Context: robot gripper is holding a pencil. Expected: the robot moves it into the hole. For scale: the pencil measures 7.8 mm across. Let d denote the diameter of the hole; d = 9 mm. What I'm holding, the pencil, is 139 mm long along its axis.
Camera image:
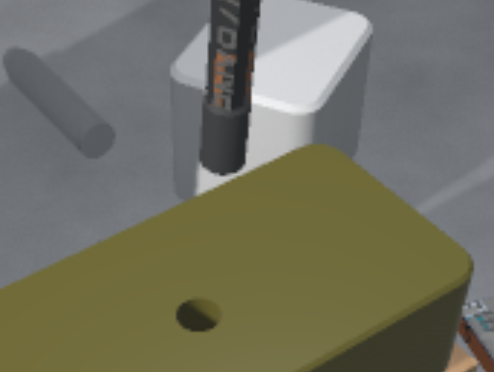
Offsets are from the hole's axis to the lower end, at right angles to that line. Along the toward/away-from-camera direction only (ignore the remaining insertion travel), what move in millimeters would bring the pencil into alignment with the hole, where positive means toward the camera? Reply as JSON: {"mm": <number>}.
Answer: {"mm": 2.7}
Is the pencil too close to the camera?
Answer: No.
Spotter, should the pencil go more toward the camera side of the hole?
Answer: Yes
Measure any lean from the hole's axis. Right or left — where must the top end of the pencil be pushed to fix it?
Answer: It must be pushed to the left.
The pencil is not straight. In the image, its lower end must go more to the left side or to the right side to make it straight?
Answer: right
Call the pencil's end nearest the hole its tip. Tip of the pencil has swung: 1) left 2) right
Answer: 1
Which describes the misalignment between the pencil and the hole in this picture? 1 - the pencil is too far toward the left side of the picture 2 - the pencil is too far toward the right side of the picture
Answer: 2
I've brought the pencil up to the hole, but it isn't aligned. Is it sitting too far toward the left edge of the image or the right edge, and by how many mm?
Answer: The right edge, 4.3 mm
